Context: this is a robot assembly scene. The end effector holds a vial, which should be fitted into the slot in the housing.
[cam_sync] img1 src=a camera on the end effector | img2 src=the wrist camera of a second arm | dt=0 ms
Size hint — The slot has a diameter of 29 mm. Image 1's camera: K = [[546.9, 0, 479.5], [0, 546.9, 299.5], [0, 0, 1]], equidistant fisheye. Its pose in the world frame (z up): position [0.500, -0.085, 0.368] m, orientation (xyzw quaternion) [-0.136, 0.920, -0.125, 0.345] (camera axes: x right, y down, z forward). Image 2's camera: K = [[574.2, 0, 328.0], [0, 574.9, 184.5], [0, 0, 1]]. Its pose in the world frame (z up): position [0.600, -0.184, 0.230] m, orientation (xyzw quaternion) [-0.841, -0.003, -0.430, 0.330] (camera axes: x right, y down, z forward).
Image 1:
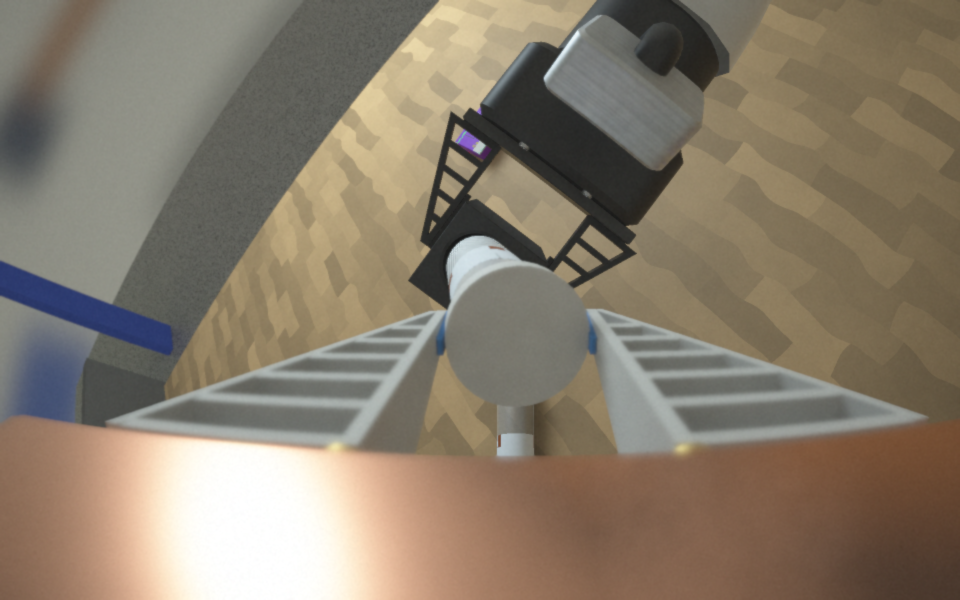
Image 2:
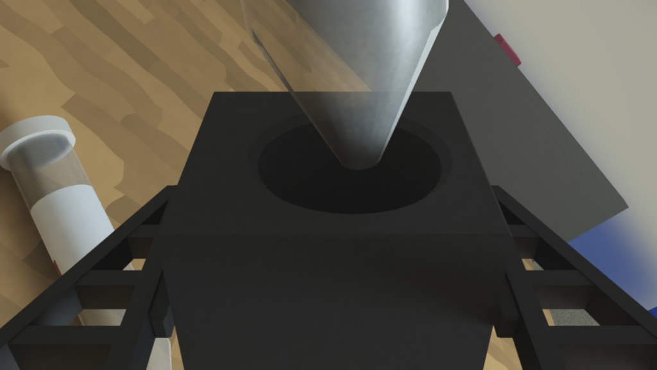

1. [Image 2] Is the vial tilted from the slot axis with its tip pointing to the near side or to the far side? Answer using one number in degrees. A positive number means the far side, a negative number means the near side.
6
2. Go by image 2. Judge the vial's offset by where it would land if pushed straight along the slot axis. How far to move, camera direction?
2.0 mm away from the camera.
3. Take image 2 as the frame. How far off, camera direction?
2.0 mm too close to the camera.
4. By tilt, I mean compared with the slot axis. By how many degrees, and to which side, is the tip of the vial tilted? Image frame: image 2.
6° to the right
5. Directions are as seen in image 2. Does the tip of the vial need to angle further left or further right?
Further left
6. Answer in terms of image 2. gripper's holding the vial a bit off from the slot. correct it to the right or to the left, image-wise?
to the left
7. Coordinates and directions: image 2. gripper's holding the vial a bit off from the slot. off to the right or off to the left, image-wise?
to the right
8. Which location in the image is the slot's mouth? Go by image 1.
[474, 266]
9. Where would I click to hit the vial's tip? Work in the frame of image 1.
[474, 260]
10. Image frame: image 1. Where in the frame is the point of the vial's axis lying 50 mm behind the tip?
[484, 278]
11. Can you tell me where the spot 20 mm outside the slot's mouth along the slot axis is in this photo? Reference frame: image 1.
[471, 273]
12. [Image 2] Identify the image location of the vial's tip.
[360, 156]
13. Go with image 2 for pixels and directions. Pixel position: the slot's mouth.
[349, 153]
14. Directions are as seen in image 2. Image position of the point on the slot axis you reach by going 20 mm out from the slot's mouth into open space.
[352, 28]
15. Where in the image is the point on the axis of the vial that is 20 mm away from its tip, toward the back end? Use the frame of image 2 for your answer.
[348, 34]
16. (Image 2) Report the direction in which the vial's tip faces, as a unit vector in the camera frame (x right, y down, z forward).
[0.11, 0.77, 0.62]
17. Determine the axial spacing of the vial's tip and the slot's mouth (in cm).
0.06 cm
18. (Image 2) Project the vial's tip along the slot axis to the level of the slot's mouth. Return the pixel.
[360, 160]
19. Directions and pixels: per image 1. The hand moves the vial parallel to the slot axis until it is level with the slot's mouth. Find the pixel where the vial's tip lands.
[474, 260]
